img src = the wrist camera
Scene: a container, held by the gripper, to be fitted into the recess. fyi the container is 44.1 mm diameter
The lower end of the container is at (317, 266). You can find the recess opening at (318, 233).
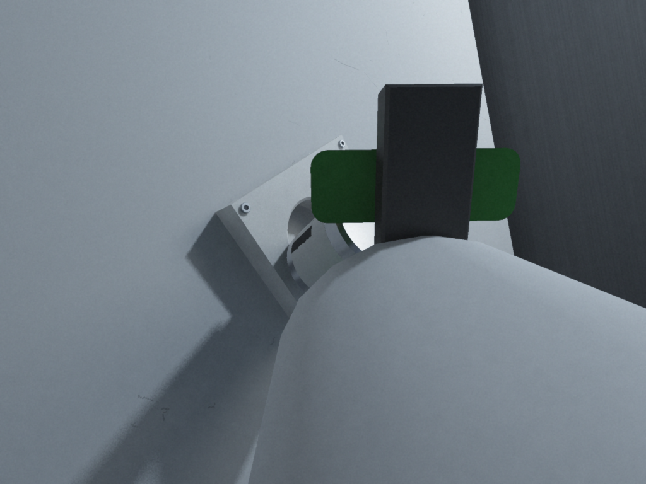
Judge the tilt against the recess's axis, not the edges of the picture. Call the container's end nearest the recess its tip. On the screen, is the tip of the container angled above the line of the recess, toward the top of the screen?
No

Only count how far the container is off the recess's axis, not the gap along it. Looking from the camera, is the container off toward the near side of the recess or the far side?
Near side

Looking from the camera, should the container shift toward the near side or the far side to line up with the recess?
Far side

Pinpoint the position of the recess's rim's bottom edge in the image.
(323, 268)

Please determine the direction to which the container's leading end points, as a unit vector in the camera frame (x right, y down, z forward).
[-0.56, 0.47, 0.68]

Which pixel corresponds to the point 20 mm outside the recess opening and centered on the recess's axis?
(340, 229)

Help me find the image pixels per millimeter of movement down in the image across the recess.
1.5

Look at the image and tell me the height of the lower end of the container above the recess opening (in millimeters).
8 mm

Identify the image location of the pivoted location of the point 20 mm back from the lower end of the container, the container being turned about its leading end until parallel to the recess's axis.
(340, 264)

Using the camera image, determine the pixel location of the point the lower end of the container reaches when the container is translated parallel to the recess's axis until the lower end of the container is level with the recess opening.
(309, 267)
